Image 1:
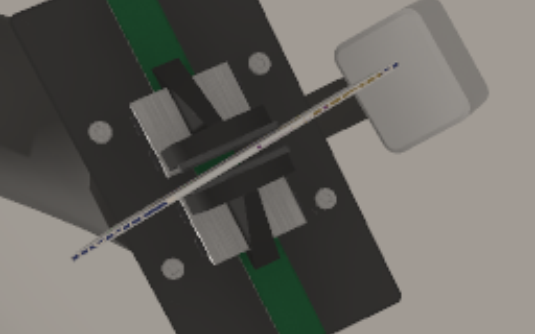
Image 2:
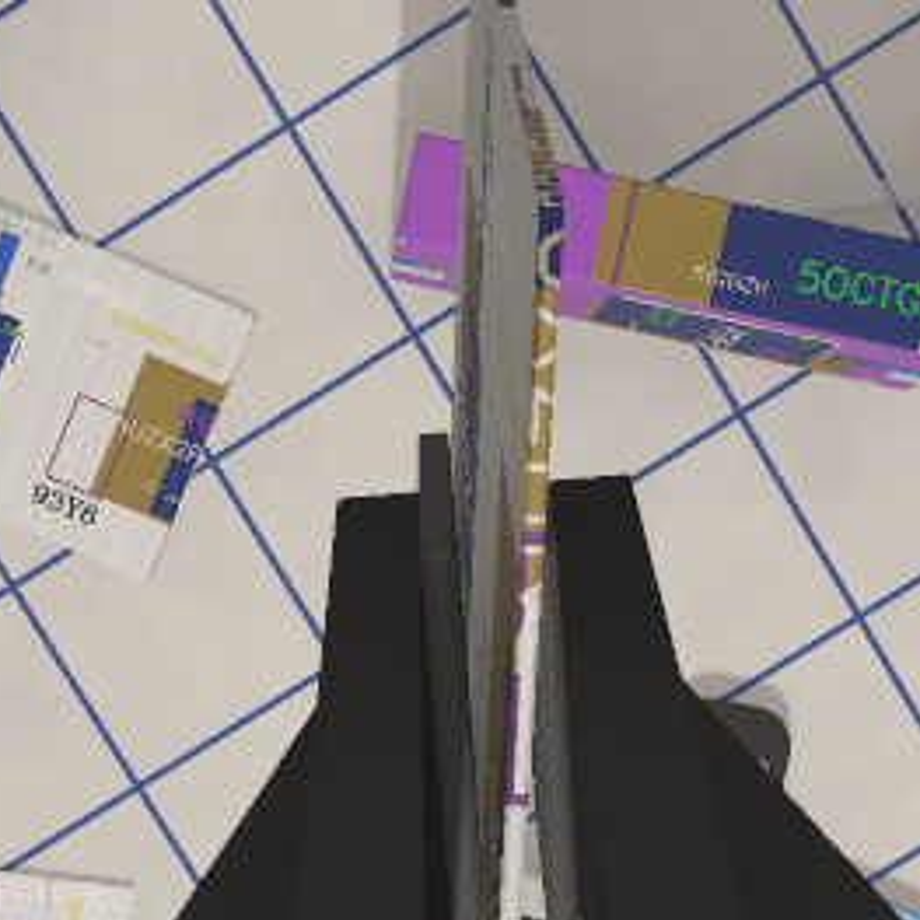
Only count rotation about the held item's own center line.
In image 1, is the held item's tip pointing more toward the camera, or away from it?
toward
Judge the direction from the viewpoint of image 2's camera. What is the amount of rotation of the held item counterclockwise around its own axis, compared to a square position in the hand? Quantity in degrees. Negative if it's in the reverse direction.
-7
